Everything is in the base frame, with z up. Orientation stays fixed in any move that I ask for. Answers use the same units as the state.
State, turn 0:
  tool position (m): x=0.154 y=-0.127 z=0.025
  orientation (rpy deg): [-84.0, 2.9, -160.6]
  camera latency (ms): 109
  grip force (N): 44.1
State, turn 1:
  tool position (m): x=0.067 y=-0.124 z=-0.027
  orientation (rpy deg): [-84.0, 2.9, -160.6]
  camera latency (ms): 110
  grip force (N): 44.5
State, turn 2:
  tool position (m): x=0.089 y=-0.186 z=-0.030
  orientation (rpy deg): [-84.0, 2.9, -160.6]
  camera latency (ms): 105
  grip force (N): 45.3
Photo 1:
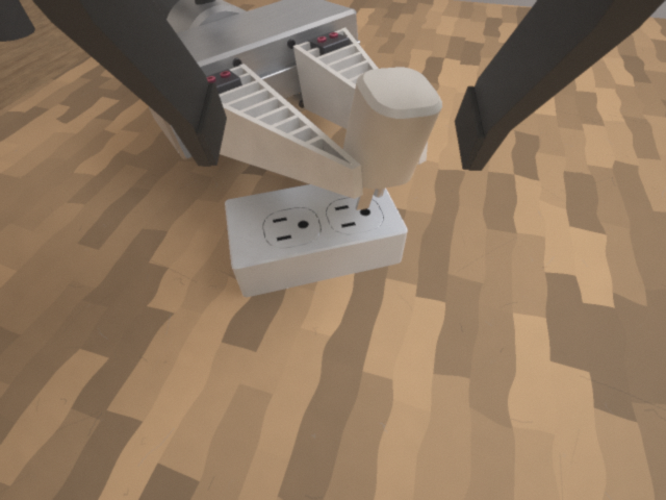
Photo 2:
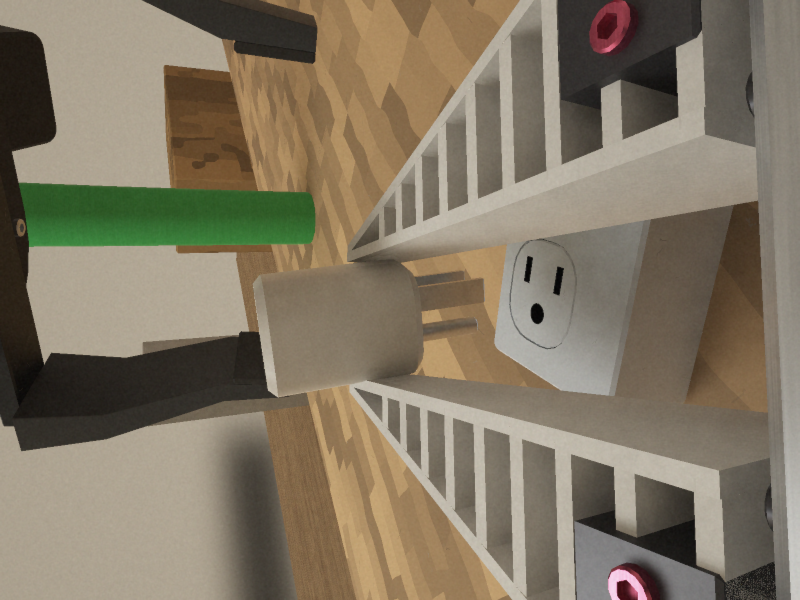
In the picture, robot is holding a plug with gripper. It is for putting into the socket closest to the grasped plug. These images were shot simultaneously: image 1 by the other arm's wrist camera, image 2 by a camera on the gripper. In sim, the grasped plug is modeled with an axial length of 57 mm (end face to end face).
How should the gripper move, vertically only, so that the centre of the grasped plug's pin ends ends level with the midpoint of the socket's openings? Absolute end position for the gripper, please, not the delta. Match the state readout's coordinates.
x=0.089 y=-0.186 z=-0.047
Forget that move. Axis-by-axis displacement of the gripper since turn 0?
x=-0.065 y=-0.059 z=-0.055
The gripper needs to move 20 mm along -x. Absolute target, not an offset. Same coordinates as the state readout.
x=0.069 y=-0.186 z=-0.030
